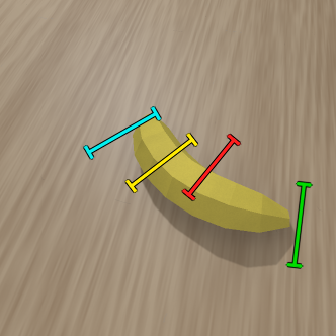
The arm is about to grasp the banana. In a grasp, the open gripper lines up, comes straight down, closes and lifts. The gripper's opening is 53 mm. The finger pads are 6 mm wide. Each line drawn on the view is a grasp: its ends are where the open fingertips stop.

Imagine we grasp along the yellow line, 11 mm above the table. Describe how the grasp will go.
It's held firmly, and lifts cleanly.
